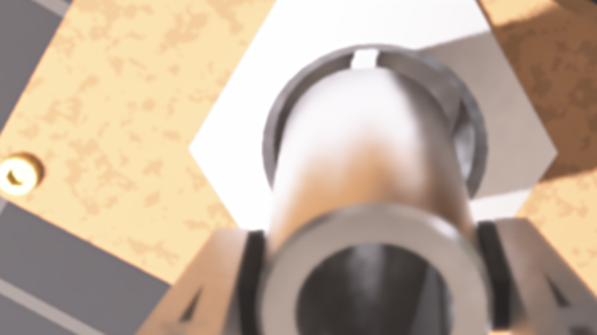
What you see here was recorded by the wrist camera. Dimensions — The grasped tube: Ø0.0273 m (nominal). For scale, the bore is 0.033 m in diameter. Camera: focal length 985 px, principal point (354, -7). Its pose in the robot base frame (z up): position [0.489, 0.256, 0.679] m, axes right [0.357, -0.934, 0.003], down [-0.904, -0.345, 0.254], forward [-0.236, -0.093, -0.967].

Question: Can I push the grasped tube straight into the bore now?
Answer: Yes. It's lined up and straight, so push it straight in.
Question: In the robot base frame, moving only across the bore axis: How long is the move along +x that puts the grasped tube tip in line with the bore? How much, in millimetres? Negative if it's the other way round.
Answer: -0.8
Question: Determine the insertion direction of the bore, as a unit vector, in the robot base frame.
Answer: [0.00, 0.00, -1.00]
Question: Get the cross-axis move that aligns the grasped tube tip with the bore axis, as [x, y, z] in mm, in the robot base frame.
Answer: [-0.8, -1.4, 0.0]
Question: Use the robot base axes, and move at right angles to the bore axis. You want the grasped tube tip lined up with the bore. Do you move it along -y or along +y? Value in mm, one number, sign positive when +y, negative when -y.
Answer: -1.4
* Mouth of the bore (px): (374, 150)
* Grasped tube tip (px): (367, 148)
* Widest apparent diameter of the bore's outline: 203 px
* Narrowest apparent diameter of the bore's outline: 187 px
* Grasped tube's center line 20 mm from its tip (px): (370, 205)
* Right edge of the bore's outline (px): (475, 146)
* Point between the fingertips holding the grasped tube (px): (372, 248)
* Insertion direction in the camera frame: [0.00, -0.25, 0.97]
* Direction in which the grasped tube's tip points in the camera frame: [0.00, -0.25, 0.97]
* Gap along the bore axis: 1.7 mm
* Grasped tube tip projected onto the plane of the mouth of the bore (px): (367, 143)
